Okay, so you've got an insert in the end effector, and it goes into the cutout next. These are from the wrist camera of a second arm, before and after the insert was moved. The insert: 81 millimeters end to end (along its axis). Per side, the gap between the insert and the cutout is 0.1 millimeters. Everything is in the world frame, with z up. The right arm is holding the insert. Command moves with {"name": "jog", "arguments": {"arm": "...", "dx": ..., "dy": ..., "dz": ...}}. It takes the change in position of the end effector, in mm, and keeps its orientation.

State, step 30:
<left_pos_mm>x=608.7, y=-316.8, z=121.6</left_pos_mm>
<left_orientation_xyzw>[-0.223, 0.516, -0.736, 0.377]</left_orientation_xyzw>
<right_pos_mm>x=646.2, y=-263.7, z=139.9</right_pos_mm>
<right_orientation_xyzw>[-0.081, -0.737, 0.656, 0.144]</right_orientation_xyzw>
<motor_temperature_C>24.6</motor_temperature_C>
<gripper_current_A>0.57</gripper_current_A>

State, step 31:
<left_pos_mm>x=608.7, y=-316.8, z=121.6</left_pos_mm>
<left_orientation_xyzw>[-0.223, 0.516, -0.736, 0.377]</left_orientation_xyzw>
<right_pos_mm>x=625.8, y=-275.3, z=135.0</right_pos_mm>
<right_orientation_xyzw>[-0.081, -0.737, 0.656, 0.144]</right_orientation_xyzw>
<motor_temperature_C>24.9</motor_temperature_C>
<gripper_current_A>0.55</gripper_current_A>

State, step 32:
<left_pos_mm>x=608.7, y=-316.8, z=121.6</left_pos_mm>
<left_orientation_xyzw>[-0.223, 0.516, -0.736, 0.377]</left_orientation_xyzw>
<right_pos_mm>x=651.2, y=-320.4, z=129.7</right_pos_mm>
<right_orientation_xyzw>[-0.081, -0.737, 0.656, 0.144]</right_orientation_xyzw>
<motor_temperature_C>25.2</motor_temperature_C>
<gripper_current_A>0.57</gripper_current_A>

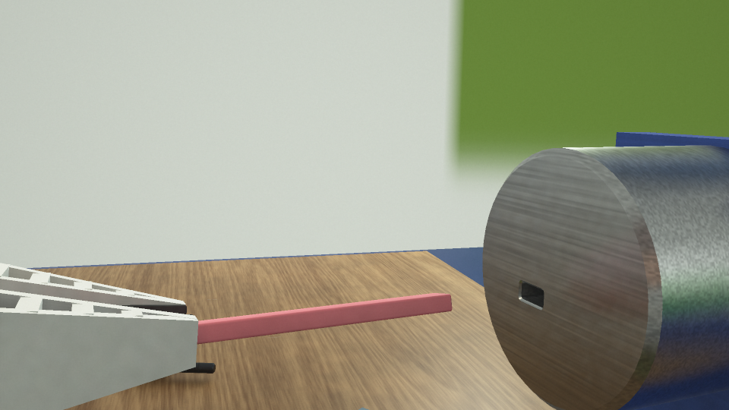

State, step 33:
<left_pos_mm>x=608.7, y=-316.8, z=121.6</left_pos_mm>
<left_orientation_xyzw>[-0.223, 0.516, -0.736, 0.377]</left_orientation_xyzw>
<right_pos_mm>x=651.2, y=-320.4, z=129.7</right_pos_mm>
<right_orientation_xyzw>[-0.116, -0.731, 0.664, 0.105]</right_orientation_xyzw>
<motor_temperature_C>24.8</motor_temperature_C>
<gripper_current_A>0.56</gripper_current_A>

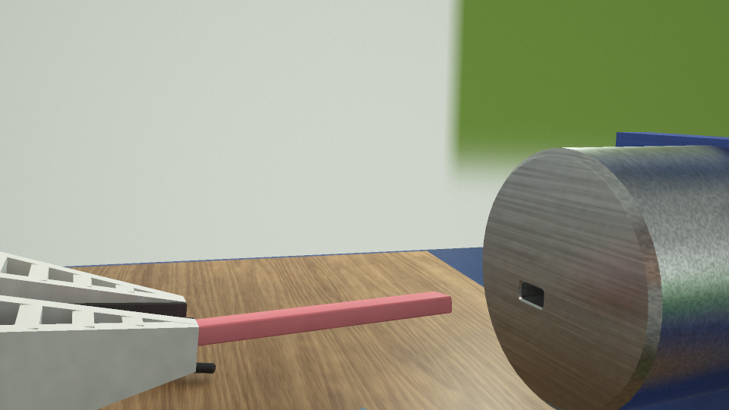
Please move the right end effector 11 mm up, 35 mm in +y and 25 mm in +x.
{"name": "jog", "arguments": {"arm": "right", "dx": 25.0, "dy": 35.0, "dz": 11.0}}
